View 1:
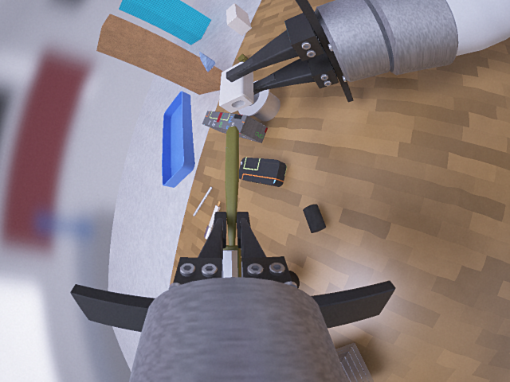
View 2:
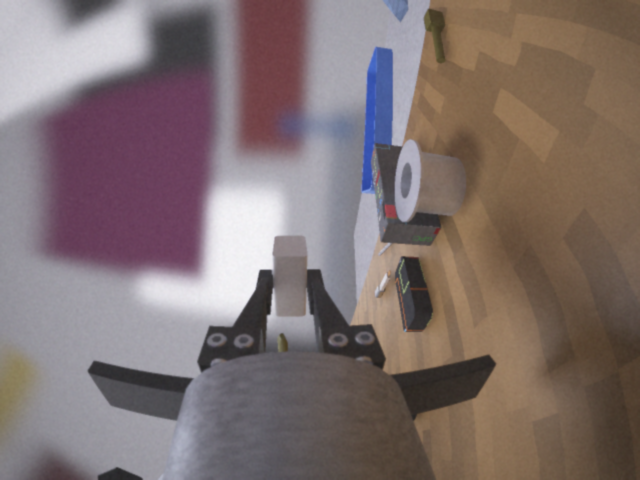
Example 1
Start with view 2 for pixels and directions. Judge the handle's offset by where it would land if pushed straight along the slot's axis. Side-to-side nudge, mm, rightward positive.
5.6 mm
